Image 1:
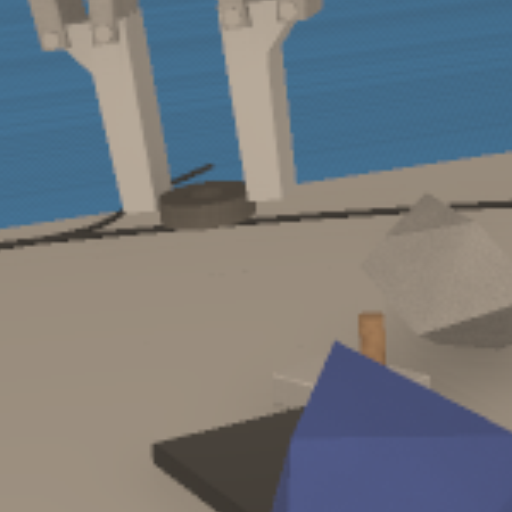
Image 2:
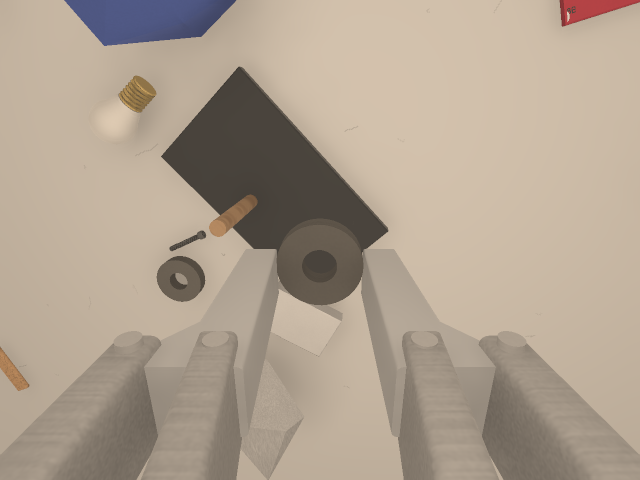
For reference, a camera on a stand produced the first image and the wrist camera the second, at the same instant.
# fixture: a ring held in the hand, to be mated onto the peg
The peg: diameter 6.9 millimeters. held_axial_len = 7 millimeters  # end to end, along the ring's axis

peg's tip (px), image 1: [371, 315]
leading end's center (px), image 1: [208, 217]
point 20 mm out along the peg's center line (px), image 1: [368, 244]
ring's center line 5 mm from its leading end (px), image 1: [206, 199]
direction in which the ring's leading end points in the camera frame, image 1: [0.12, 0.95, 0.28]
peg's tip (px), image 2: [217, 228]
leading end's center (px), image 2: [320, 258]
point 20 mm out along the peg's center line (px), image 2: [196, 246]
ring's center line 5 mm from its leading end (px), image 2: [319, 264]
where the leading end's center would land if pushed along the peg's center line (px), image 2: [328, 231]
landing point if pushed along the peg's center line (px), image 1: [215, 310]

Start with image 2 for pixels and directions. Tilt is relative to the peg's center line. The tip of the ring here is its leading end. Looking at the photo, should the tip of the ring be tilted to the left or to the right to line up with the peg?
To the right.

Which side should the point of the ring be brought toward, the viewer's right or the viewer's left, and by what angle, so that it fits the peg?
The viewer's right, 3°

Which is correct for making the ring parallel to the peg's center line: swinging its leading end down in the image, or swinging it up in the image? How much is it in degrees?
0°

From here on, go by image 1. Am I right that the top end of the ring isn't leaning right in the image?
Yes
